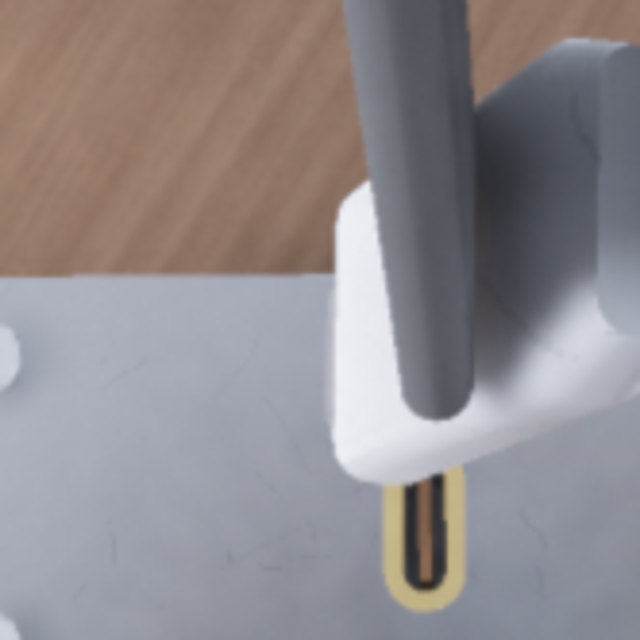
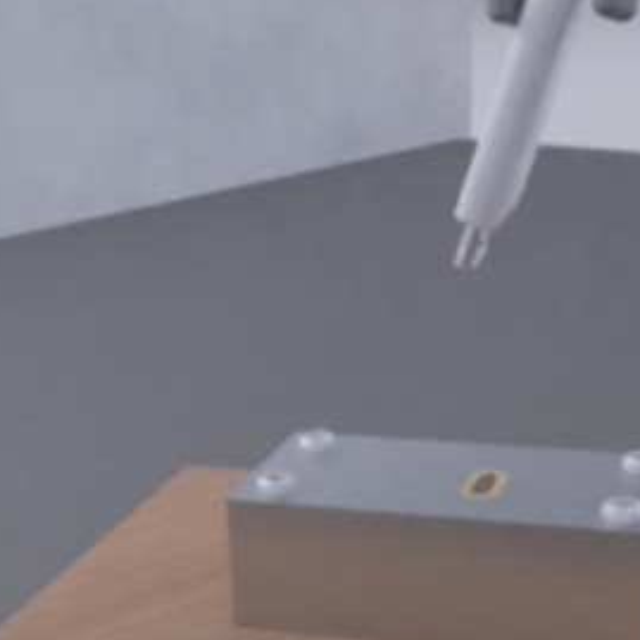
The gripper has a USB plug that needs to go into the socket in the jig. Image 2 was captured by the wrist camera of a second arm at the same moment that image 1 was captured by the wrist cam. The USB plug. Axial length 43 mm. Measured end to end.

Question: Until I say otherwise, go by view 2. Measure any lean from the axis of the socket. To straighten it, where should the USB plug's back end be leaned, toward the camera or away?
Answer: It should be leaned away from the camera.

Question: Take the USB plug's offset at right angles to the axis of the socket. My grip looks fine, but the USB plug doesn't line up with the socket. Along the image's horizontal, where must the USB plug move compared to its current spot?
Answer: To the right of it.

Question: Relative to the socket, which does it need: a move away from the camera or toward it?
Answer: toward

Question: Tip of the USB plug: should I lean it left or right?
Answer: Right.

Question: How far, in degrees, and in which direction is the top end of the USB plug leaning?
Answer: 17.7° to the right
